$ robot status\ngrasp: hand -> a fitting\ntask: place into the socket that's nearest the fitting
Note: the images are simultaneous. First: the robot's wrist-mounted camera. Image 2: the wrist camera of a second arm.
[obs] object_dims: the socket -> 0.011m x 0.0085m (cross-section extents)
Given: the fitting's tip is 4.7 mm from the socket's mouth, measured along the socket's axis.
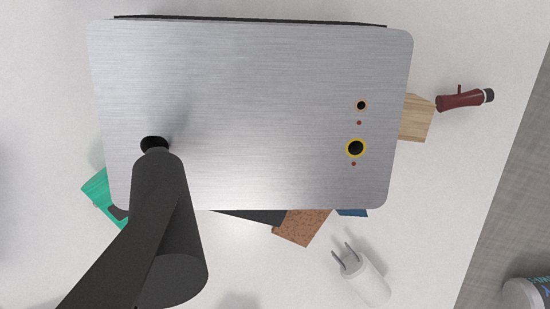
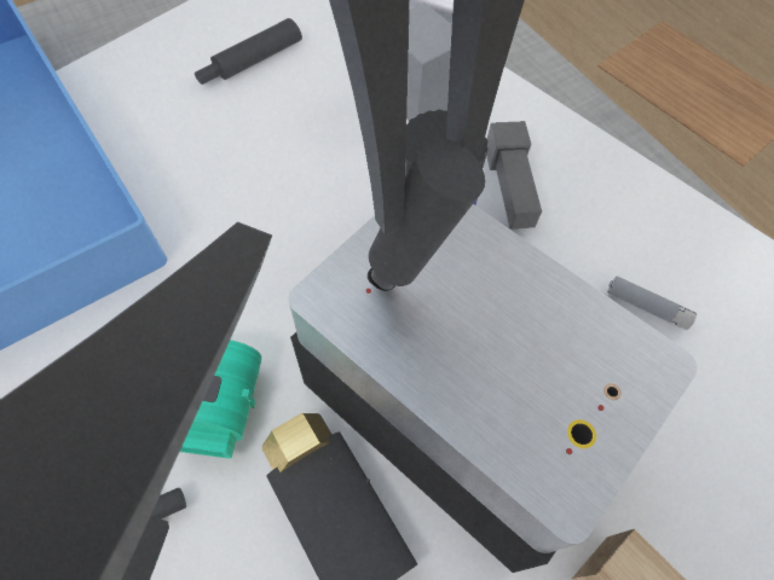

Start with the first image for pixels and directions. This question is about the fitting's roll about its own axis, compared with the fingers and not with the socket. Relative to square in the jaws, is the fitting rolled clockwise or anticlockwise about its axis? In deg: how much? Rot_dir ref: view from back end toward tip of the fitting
anticlockwise, 21°

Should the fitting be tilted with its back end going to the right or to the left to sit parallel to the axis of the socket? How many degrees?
left, 15°

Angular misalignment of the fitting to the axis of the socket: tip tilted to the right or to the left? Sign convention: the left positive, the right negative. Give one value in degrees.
15

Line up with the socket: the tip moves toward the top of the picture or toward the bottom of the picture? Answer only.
up

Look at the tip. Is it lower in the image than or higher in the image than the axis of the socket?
lower
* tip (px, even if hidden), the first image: (157, 154)
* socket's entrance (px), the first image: (154, 146)
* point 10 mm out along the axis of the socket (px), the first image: (148, 155)
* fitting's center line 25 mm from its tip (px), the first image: (159, 180)
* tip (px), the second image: (383, 278)
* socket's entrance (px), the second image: (382, 277)
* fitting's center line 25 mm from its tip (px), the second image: (399, 251)
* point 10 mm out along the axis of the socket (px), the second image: (382, 263)
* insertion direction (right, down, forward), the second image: [-0.02, 0.48, 0.88]
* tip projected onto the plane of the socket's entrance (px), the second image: (383, 284)
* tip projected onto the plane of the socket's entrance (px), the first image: (160, 150)

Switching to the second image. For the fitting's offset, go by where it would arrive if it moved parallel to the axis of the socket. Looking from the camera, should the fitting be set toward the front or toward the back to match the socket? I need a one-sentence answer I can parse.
It should be set toward the back.

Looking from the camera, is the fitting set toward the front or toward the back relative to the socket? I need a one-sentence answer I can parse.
It is set toward the front.
